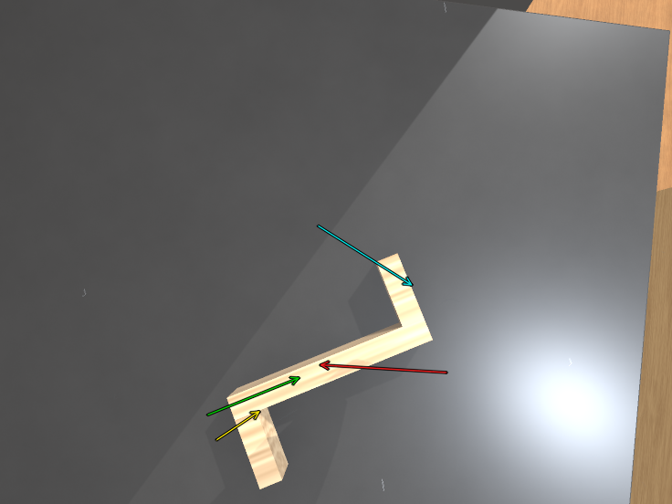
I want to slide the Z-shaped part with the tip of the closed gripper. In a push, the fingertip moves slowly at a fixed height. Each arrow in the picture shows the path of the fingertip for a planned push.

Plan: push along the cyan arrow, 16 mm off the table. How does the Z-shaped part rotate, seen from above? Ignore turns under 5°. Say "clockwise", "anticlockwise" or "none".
clockwise
